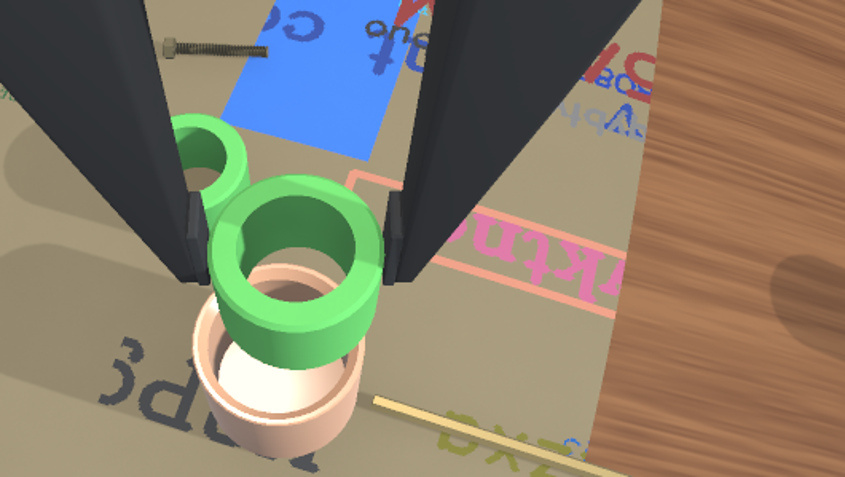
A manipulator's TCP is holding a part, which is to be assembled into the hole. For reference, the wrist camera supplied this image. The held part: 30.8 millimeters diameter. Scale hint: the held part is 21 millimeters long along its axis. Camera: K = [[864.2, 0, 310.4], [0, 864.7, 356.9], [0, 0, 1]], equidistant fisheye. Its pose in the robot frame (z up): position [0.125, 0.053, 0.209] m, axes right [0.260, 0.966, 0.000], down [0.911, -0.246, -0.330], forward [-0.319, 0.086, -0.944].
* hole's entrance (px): (278, 341)
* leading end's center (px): (297, 294)
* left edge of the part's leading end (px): (218, 300)
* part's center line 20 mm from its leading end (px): (295, 248)
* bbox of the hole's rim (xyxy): [207, 276, 349, 409]
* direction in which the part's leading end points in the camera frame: [0.00, 0.33, 0.94]
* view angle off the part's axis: 23 degrees
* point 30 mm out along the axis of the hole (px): (272, 285)
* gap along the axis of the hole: 23.3 mm
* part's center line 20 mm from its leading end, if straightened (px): (295, 248)
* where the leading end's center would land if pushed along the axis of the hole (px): (298, 337)
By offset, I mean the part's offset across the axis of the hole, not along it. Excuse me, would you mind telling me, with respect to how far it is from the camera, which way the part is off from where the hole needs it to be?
Too far from the camera
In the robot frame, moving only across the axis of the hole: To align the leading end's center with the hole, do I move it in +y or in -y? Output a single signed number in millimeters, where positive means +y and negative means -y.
-4.7
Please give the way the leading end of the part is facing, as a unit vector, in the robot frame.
[0.00, 0.00, -1.00]
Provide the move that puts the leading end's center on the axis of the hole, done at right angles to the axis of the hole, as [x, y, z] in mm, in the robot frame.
[-0.2, -4.7, 0.0]
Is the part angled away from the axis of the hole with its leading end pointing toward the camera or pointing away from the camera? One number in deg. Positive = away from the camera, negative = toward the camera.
0
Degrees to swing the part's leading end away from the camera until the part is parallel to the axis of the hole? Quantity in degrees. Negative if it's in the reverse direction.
0
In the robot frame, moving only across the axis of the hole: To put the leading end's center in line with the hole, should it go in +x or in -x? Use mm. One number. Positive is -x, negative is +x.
0.2
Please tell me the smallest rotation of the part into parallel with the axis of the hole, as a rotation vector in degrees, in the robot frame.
[0, 0, 0]
